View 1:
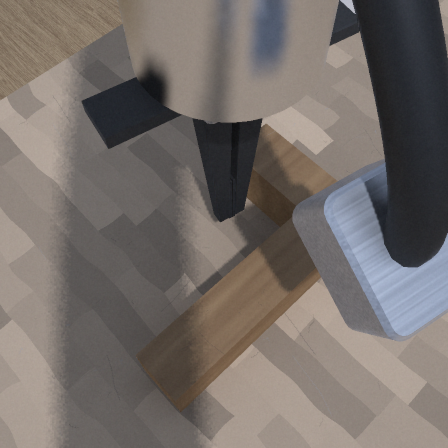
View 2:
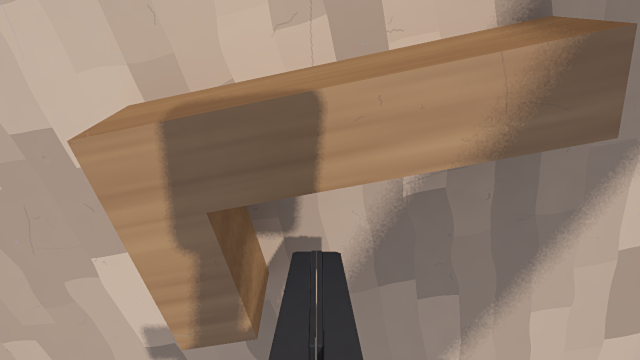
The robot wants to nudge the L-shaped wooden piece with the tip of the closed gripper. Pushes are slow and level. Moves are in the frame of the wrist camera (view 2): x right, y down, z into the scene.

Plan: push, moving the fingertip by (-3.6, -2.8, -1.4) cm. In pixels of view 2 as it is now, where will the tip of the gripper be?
(176, 159)

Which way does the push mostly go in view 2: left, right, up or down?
left

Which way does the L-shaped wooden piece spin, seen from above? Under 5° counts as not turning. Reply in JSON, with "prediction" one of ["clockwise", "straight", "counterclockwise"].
{"prediction": "clockwise"}
